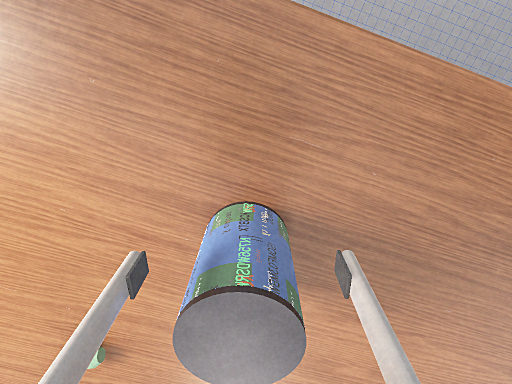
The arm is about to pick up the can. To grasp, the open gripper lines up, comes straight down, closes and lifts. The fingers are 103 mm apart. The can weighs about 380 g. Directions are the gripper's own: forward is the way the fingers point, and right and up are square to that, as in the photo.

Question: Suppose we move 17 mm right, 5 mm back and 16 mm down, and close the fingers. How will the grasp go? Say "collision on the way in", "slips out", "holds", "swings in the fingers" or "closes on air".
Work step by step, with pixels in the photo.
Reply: Open fingertips: [178, 289] and [365, 289]
Their height above the table: 98 mm
Way in: clear.
The fingers overlap it by 12 mm from their tips.
They meet a corner or a slope.
That's too steep for friction to hold.
Answer: slips out
